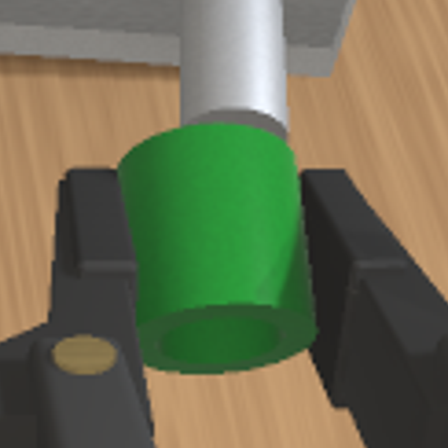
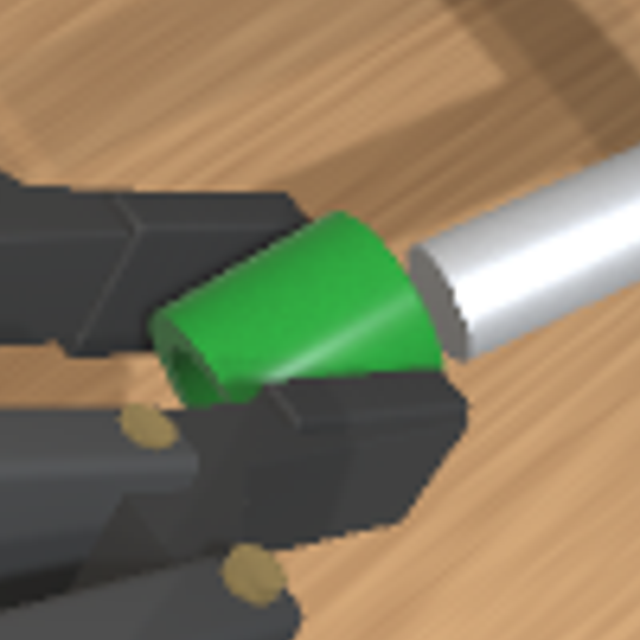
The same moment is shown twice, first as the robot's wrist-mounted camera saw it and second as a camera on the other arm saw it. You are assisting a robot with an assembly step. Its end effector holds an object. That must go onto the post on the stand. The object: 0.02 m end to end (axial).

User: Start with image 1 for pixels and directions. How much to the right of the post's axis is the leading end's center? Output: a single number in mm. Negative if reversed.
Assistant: -3.0

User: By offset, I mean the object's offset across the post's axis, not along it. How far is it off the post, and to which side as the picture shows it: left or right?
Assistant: 3.0 mm to the left

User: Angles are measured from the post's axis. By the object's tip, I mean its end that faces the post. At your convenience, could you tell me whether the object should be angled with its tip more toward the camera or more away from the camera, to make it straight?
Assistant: Away

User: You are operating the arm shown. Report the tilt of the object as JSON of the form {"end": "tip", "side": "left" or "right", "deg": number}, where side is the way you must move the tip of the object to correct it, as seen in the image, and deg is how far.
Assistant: {"end": "tip", "side": "right", "deg": 5}
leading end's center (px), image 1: (205, 169)
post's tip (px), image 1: (233, 139)
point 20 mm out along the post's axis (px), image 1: (234, 307)
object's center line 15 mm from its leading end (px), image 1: (217, 299)
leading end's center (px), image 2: (384, 300)
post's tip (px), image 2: (437, 304)
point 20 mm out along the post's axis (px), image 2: (245, 393)
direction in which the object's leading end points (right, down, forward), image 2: [0.82, -0.52, 0.23]
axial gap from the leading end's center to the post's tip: 3.9 mm
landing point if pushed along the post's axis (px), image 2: (420, 284)
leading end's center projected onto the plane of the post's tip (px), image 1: (205, 139)

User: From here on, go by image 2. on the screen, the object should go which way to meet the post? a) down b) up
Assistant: a

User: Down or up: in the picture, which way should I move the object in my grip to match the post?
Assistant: down
